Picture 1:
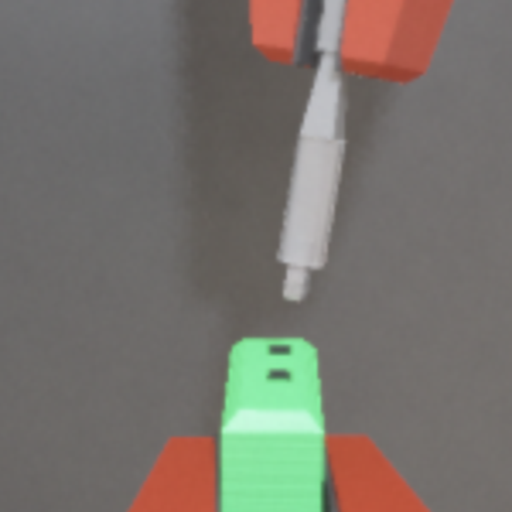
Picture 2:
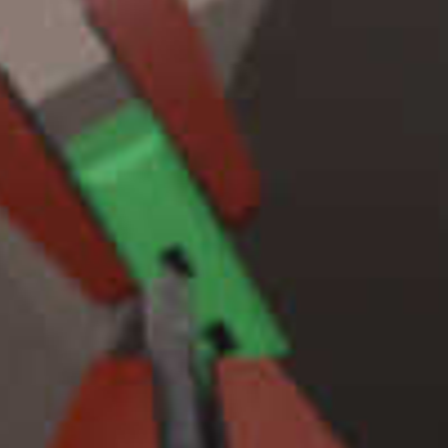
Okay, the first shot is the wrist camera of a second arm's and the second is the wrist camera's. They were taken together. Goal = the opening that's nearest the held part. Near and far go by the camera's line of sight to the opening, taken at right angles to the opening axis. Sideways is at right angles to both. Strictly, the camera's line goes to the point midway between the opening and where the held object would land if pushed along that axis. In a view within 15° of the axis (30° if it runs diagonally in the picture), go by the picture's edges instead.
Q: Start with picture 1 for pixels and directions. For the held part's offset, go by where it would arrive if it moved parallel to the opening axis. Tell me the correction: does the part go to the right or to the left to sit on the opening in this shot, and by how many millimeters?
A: To the left, 1.7 millimeters
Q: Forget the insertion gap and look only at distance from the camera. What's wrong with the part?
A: Too close to the camera.
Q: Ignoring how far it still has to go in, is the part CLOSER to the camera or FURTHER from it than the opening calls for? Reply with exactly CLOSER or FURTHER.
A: CLOSER
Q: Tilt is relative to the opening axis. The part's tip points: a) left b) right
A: a
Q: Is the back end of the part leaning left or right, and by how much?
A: Right, 9°
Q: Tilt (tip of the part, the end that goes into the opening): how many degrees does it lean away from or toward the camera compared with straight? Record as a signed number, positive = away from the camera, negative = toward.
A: -5°
